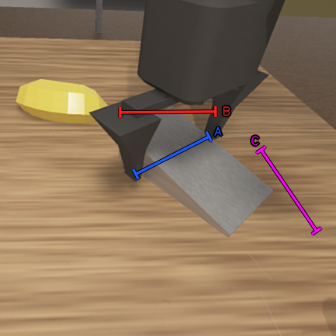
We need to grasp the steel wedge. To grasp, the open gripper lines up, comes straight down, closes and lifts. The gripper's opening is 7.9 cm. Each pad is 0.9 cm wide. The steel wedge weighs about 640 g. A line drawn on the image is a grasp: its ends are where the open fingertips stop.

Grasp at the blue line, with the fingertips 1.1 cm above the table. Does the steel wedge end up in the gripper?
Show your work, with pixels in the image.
Open fingertips: (135, 174) and (208, 136)
Way in: clear.
The fingers overlap it by 0.9 cm from their tips.
Width at the pads: 5.8 cm
Once gripped, the pads press on it about 5° from head-on.
Weight: about 640 g
Center of mass: (179, 157), 0.3 cm horizontally from the middle of where it's gripped
The pads can hold that.
Answer: Yes
